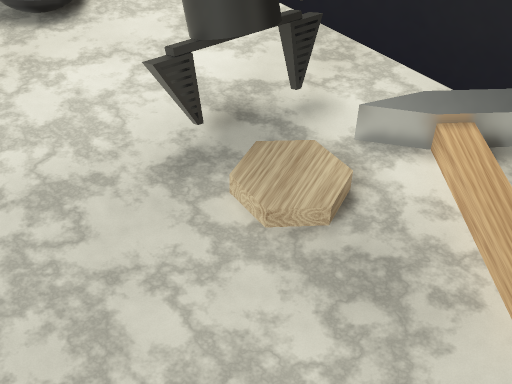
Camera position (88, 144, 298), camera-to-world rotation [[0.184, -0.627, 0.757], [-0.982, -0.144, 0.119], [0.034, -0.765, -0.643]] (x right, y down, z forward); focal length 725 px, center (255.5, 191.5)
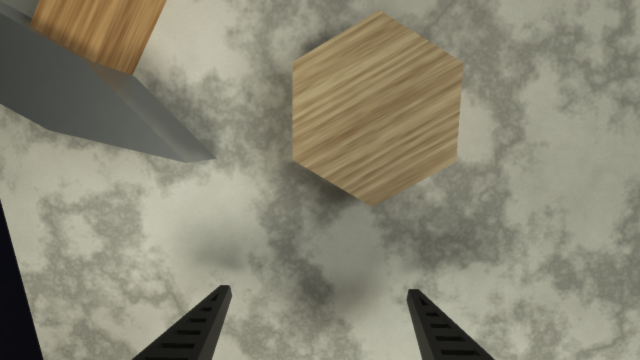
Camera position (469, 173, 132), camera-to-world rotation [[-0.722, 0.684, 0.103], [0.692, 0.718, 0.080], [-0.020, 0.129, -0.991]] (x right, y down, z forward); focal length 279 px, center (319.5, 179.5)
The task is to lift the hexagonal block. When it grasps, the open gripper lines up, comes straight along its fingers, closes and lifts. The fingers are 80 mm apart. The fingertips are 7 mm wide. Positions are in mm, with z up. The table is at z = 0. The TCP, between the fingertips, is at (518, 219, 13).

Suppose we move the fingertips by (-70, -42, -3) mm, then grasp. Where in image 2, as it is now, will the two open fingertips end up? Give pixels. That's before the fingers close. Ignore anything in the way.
(275, 115) and (463, 117)

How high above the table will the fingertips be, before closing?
10 mm

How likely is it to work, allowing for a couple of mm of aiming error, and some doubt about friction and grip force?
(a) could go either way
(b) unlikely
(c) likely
c
